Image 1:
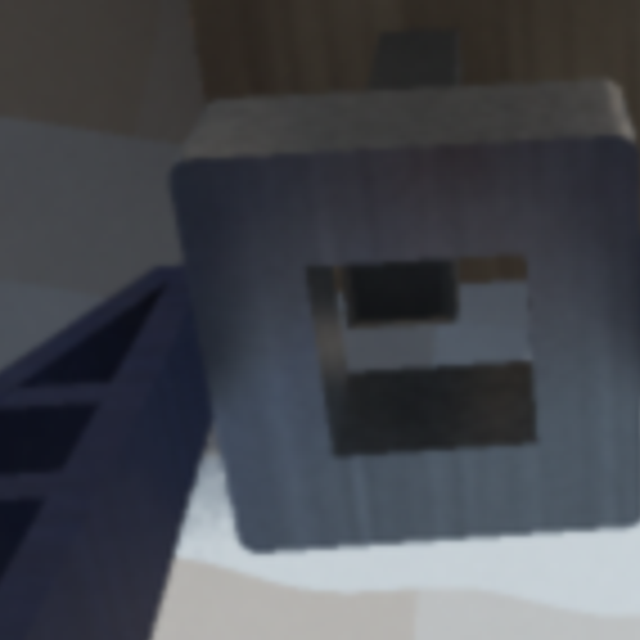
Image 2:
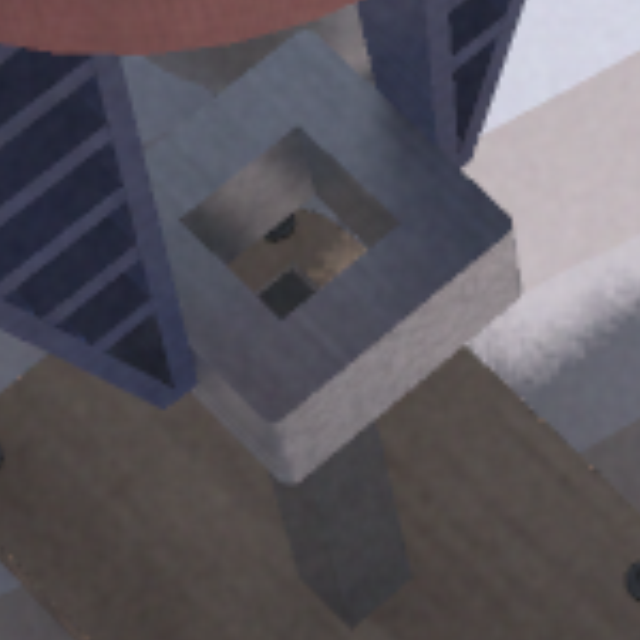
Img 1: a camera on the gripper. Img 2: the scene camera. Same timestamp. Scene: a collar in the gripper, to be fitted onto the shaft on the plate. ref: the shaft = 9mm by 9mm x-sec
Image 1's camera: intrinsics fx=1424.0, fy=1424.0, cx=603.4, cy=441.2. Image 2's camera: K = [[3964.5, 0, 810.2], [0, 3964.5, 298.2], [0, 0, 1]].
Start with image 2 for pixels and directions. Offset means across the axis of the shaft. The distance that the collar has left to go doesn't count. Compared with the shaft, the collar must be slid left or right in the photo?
Left
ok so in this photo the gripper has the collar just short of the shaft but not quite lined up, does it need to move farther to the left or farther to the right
farther to the left
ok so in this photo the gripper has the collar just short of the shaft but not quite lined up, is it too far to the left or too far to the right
too far to the right
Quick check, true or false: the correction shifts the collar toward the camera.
True
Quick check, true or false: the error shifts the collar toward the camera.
False
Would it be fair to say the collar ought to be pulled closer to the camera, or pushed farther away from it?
pulled
